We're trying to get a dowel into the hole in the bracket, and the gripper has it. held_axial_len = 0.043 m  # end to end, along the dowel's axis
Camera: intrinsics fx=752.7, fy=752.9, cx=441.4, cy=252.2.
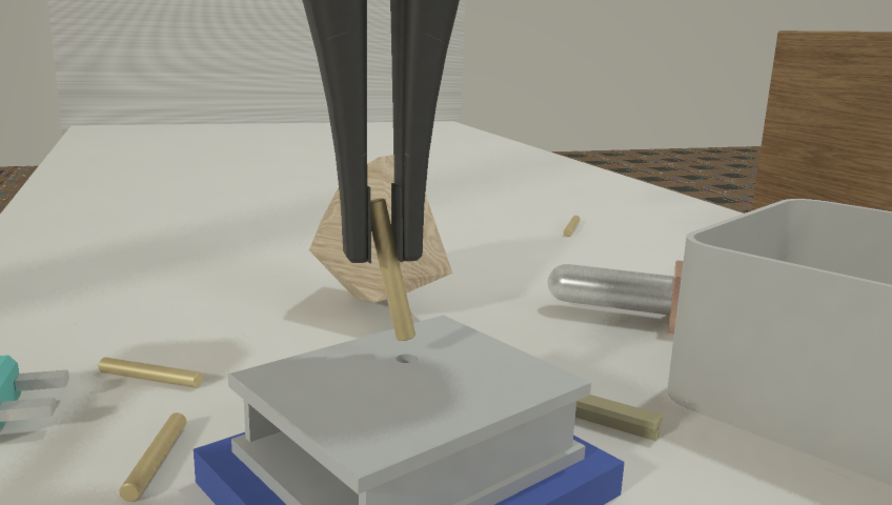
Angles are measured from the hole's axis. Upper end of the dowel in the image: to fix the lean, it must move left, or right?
right
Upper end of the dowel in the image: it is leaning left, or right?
left
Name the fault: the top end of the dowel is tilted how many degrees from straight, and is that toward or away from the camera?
5 degrees away from the camera
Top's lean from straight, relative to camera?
5° away from the camera.
